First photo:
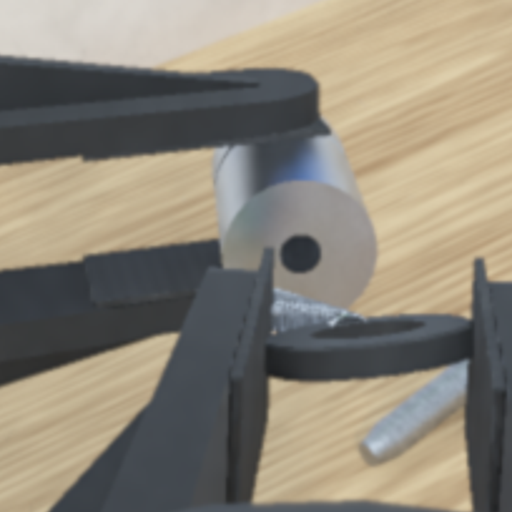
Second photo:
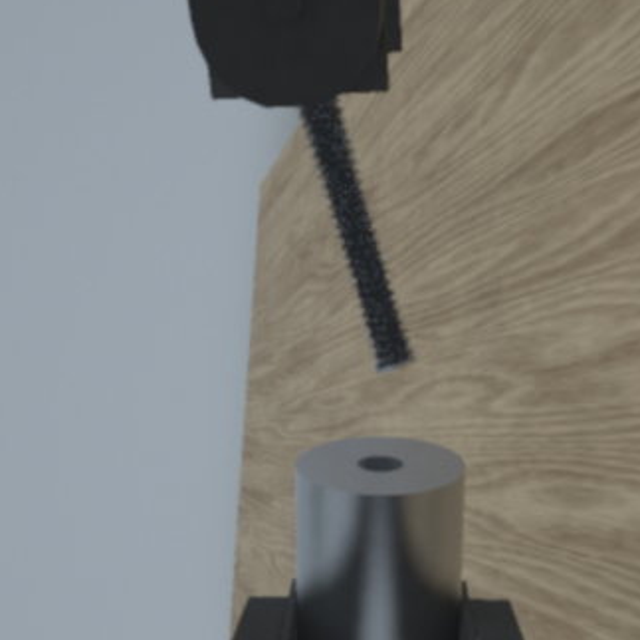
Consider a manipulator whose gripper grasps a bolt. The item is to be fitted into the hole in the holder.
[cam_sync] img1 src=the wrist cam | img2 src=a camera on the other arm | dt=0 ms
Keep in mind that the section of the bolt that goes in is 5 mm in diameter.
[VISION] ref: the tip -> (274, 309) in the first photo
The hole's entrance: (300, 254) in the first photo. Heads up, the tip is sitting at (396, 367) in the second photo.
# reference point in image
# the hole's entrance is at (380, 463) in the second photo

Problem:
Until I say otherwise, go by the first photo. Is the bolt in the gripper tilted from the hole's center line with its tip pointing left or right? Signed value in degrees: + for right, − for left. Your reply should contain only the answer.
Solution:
-12

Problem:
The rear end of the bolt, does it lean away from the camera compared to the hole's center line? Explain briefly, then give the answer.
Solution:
Tip at (274, 309)
30 mm back along its center line: (344, 336)
If it were straight, that would be at (296, 432)
The difference has a component of 74.8 px towards the camera
At about 9.31 px/mm, that's 74.8 / 9.31 = 8.0 mm
Its rear end leans asin(8.0 / 30) = 15° that way, so its tip points away from the camera
Answer: no

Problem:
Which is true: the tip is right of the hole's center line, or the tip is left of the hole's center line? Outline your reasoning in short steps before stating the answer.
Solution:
Tip at (274, 309), hole at (300, 254)
Gap along the axis ≈ 12.5 mm
Pushed straight in, it lands at (266, 269)
Its miss has a component of 36.4 px left
Scale that way ≈ 8.16 px/mm
Offset = 36.4 / 8.16 = 4.5 mm
Answer: left

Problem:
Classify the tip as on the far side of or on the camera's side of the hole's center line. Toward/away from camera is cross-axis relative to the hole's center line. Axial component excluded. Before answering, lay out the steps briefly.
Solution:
The first photo: tip at (274, 309), hole at (300, 254)
The second photo: tip at (396, 367), hole at (380, 463)
Let g be the gap along the axis, d the offset away from the first photo's camera, and s the offset to the right in the first photo
s ≈ -4.5 mm
In the first photo it looks 5.4 mm out along the axis: 0.38 g + 0.93 d + 0.03 s = 5.4
In the second photo it looks 10.3 mm out along the axis: 0.94 g + 0.05 d + 0.34 s = 10.3
Solving: g = 12.5 mm, d = 0.8 mm
Answer: far side
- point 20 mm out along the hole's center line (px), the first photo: (316, 320)
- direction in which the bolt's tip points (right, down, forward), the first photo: [-0.31, 0.06, 0.95]
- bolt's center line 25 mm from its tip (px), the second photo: (327, 136)
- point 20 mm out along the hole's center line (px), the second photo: (382, 288)
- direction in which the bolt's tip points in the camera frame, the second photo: [0.29, 0.95, 0.13]
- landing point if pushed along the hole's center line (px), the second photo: (394, 477)

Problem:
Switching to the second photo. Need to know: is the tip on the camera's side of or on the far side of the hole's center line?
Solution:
camera's side

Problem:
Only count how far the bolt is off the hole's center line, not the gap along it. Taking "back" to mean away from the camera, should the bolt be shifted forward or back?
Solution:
back
